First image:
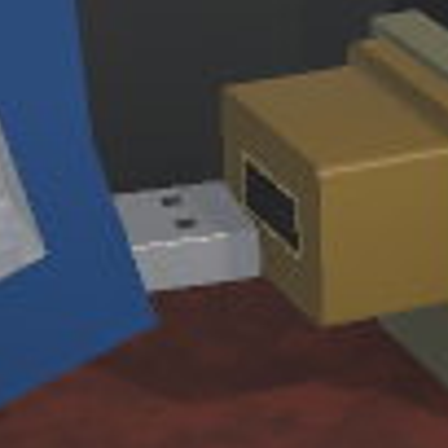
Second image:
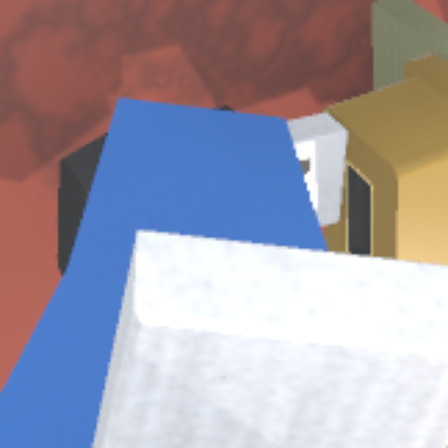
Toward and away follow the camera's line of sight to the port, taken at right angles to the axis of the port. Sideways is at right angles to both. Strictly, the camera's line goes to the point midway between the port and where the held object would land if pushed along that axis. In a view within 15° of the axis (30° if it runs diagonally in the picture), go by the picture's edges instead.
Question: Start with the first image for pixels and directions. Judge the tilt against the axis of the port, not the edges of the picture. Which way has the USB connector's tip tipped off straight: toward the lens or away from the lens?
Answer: Toward the lens, by 6°.
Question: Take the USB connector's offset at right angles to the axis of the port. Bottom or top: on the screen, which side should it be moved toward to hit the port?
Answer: top
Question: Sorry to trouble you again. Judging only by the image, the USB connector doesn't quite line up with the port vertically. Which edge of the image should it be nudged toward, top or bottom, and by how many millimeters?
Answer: Top, 1.6 mm
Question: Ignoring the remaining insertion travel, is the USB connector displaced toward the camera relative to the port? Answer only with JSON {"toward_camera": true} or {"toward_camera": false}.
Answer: {"toward_camera": false}
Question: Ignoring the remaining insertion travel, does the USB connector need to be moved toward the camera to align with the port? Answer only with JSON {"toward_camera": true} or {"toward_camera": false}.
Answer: {"toward_camera": true}
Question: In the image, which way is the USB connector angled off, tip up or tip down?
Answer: Tip down
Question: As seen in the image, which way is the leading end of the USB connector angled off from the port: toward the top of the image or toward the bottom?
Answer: bottom
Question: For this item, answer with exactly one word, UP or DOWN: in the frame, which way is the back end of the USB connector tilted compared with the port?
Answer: UP
